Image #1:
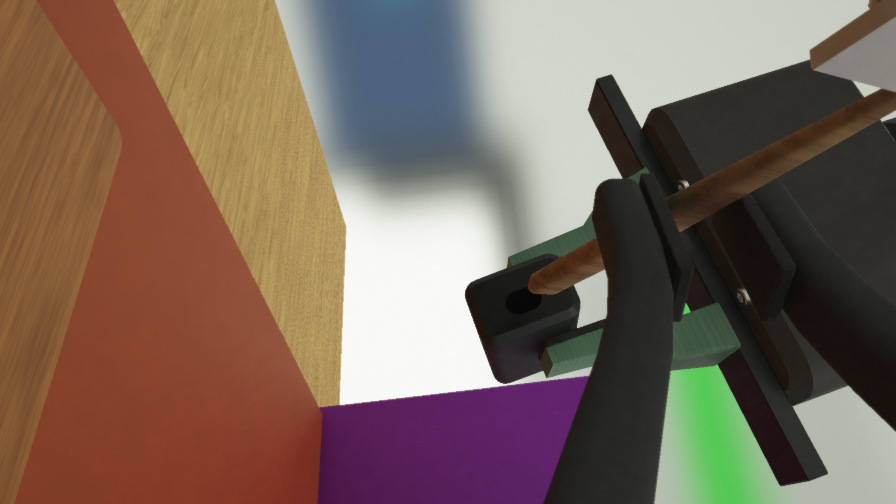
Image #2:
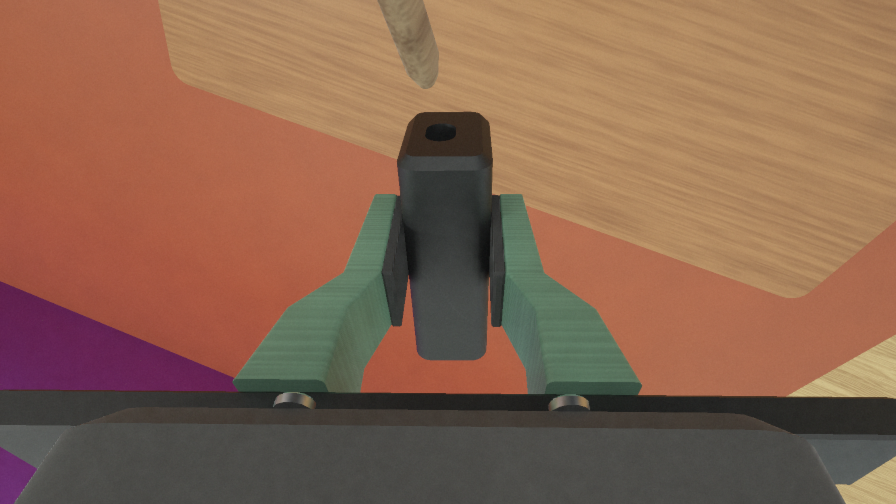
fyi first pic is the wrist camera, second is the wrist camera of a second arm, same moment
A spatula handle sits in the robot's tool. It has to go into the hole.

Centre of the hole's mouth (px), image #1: (523, 300)
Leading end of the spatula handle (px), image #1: (537, 287)
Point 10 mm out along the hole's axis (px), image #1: (522, 288)
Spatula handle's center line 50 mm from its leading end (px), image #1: (674, 214)
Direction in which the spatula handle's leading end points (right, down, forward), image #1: [-0.35, 0.30, 0.89]
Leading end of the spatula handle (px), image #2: (428, 79)
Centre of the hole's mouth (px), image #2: (440, 132)
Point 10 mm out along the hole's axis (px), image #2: (438, 82)
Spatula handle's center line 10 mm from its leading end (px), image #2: (412, 32)
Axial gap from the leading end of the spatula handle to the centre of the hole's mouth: 11 mm
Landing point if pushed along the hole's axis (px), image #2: (432, 138)
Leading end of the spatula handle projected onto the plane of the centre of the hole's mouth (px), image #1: (537, 301)

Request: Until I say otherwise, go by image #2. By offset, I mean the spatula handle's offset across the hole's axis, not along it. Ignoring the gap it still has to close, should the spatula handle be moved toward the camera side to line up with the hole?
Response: No

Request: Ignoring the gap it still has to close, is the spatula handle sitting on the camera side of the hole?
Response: Yes

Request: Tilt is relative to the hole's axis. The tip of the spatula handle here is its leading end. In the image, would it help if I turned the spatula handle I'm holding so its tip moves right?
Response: No

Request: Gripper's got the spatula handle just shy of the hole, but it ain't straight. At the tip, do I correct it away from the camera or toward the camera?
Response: Toward

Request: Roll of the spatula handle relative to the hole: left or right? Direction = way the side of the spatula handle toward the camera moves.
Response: Left

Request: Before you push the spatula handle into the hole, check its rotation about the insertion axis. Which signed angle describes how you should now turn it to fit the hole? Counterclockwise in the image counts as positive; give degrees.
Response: +19°
